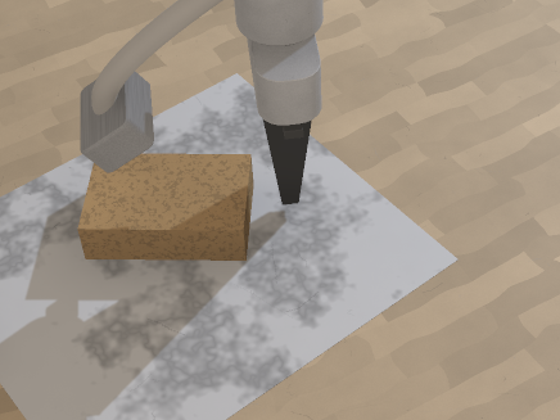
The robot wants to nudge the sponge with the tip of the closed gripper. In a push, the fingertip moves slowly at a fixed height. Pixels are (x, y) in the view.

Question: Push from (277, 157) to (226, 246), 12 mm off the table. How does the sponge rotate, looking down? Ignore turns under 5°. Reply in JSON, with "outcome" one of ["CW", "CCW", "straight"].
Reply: {"outcome": "CW"}
